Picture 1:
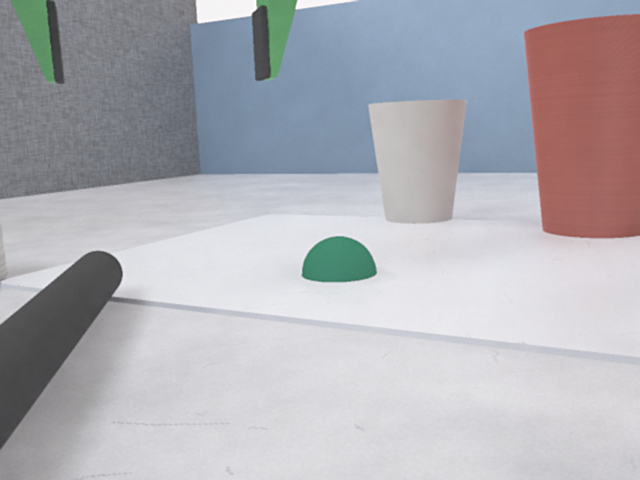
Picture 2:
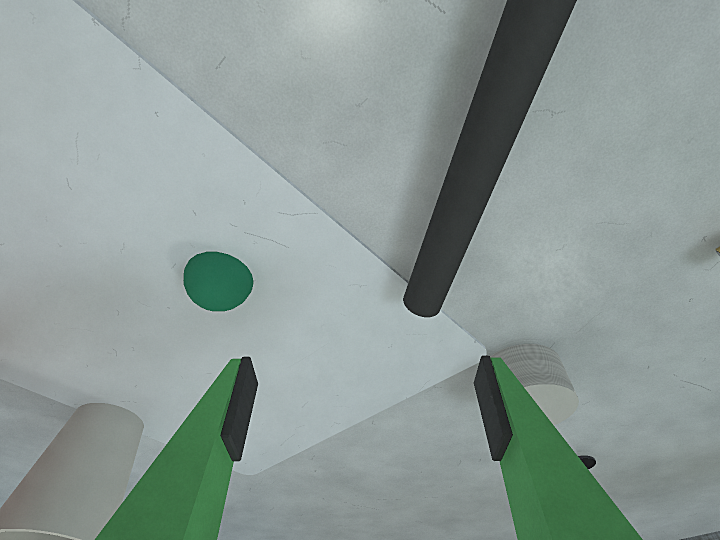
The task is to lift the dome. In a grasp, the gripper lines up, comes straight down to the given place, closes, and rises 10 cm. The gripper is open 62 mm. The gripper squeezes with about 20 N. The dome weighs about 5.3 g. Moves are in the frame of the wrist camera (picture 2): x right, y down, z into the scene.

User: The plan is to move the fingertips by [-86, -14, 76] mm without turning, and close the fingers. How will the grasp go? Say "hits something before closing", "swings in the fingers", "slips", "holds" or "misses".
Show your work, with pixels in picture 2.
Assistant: Open fingertips: [112, 300] and [245, 300]
Their height above the table: 12 mm
Way in: clear.
The fingers overlap it by 4 mm from their tips.
They meet a corner or a slope.
That's too steep for friction to hold.
Answer: slips
